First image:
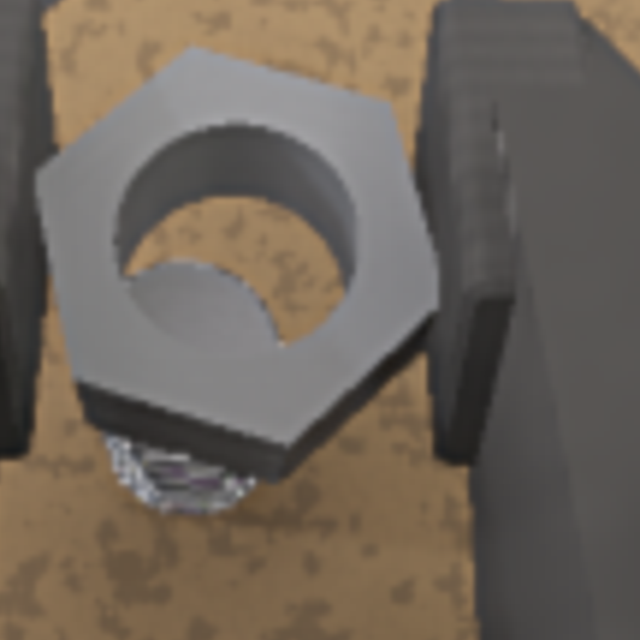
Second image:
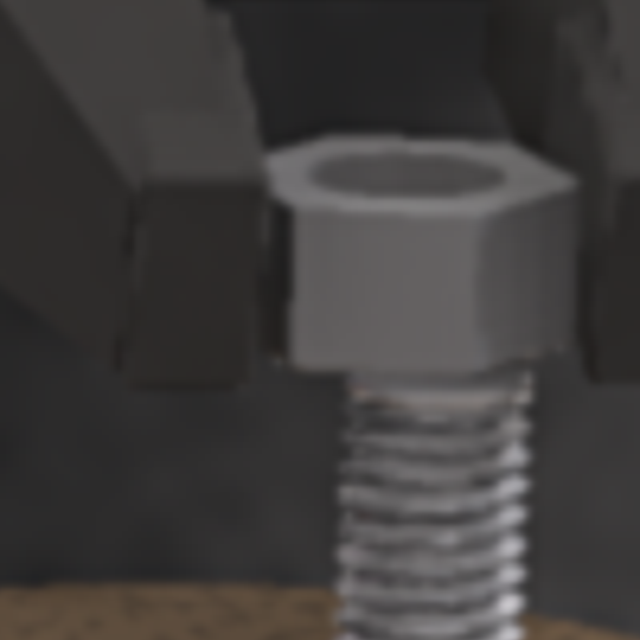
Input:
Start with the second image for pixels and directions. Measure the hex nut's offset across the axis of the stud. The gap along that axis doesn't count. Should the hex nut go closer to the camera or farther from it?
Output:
Farther

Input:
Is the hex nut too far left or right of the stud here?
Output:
left

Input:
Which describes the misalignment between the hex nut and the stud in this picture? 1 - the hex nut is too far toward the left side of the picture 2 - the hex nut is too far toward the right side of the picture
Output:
1
